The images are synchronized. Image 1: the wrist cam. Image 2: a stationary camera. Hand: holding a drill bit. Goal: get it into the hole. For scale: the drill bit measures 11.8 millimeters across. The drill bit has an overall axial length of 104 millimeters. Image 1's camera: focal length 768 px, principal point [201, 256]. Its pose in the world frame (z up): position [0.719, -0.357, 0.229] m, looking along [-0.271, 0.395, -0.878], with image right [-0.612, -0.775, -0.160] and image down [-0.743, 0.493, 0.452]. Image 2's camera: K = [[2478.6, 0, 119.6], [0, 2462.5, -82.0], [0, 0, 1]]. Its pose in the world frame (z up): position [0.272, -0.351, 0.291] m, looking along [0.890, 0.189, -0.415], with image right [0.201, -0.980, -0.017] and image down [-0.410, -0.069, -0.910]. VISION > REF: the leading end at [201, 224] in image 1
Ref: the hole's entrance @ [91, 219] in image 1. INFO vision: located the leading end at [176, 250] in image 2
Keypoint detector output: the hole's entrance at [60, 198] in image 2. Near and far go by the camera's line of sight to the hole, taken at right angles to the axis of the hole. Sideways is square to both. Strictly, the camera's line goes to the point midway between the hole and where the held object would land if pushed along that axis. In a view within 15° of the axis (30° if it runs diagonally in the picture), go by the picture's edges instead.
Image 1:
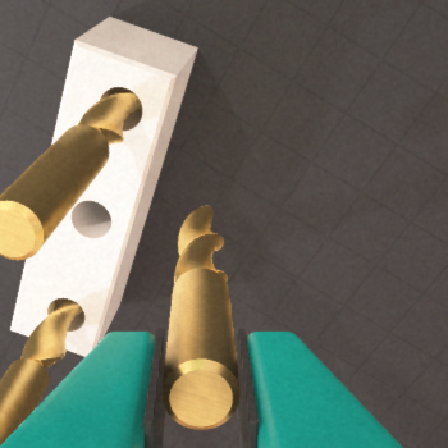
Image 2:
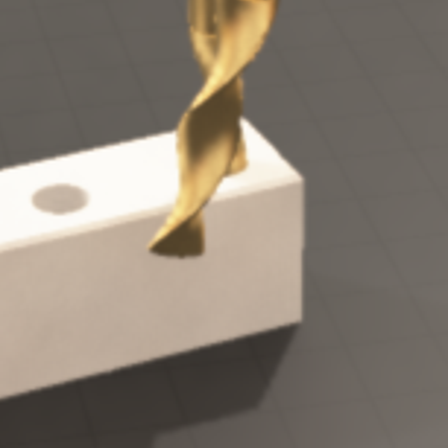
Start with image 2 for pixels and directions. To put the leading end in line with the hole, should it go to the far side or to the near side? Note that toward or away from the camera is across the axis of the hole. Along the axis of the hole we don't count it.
Far side
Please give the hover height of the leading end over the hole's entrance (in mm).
2.4 mm
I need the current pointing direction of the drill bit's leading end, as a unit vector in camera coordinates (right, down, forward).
[-0.22, 0.88, 0.41]
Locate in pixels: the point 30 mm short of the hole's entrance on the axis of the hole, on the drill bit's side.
[56, 66]
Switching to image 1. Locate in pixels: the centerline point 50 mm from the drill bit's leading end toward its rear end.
[201, 282]
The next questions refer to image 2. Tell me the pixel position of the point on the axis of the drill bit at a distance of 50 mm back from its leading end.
[240, 23]
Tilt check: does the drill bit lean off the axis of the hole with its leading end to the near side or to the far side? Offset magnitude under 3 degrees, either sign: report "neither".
neither
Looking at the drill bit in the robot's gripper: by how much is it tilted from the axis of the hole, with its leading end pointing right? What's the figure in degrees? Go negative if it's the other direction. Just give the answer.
-14
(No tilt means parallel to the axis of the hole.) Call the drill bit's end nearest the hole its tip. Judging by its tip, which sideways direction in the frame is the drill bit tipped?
Left
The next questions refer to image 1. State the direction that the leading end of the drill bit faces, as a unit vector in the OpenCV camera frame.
[0.00, -0.29, 0.96]
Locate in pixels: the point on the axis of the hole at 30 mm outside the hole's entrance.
[57, 268]
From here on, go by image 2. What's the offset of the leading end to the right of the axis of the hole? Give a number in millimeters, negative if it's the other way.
22.2
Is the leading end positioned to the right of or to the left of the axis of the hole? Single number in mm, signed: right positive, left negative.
22.2
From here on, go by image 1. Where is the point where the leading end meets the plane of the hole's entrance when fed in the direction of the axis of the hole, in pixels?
[202, 220]
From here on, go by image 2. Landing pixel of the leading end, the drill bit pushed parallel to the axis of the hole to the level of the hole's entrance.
[176, 260]
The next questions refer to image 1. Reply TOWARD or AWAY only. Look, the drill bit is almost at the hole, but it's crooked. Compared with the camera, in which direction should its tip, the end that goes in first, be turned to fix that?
TOWARD
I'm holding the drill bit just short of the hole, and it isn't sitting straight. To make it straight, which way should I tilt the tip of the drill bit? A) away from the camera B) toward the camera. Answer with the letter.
B
